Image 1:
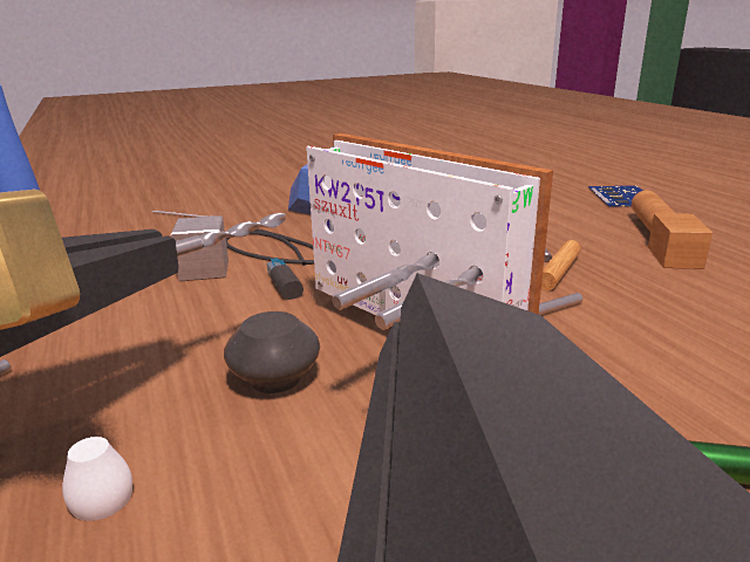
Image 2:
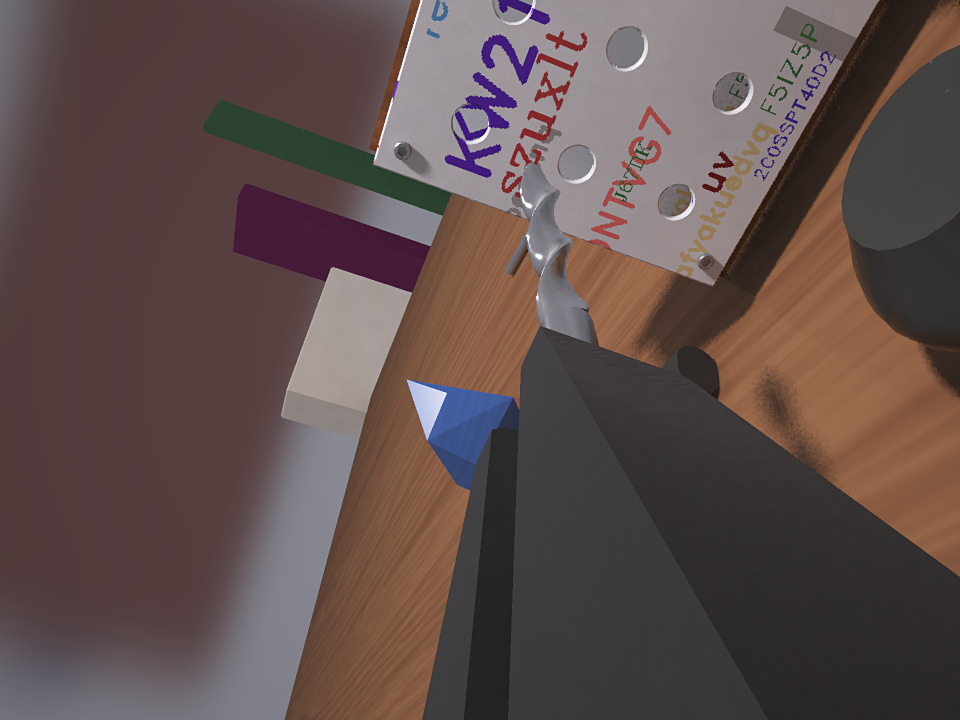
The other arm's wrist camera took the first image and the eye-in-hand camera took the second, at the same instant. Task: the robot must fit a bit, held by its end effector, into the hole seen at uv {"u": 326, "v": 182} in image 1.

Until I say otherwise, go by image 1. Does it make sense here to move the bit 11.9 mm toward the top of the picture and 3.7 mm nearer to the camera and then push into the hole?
Not yet. Tilt the bit's tail end 9° nearer to the camera, pivoting on its leading end. Then make that move, and guide it straight in.
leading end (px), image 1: [283, 217]
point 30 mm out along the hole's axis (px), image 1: [282, 193]
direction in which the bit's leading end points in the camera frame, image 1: [0.80, -0.31, 0.52]
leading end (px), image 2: [537, 179]
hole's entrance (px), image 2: [470, 123]
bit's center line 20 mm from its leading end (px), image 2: [547, 231]
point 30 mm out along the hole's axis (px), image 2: [471, 157]
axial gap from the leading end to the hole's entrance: 31.4 mm
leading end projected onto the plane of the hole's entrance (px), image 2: [524, 141]
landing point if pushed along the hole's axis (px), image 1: [328, 204]
